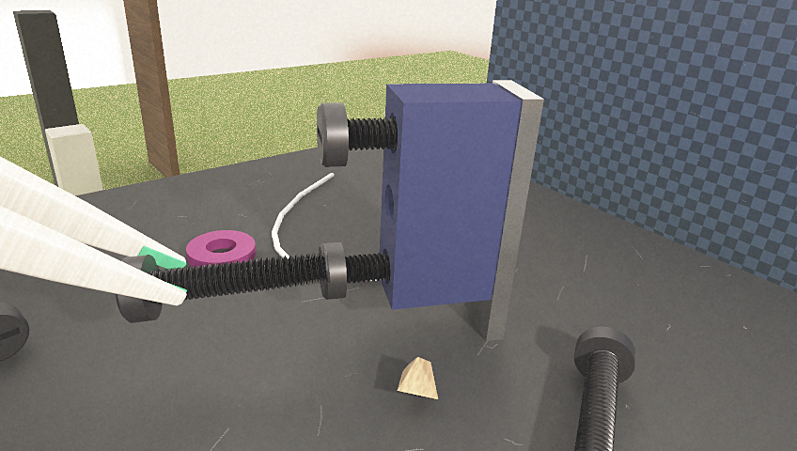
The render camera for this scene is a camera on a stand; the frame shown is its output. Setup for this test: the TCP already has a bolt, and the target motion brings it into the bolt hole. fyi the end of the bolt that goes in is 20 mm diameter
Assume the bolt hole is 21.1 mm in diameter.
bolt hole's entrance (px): x=389, y=203
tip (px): x=328, y=266
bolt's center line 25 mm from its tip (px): x=286, y=271
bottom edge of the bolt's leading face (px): x=330, y=281
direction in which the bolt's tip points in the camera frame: [0.99, -0.11, 0.11]
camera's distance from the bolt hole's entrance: 37.3 cm
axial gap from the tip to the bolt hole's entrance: 0.045 m
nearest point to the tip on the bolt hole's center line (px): x=320, y=207
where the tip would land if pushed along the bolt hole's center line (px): x=401, y=260
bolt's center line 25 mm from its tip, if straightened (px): x=286, y=270
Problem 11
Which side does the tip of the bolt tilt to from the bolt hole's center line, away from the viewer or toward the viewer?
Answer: toward
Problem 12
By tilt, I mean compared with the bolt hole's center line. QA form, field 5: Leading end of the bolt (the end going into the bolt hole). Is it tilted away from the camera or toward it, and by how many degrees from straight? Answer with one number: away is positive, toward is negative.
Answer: -7.6°
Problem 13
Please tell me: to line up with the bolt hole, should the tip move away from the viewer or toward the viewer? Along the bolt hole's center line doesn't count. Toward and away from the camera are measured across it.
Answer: away
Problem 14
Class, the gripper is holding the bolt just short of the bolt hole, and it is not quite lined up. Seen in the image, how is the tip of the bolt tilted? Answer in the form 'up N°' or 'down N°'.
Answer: up 2.4°
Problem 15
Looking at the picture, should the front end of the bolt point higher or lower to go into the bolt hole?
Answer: lower
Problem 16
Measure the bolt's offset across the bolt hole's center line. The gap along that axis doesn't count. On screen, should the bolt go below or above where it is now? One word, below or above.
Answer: above
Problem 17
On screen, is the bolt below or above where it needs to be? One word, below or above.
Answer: below
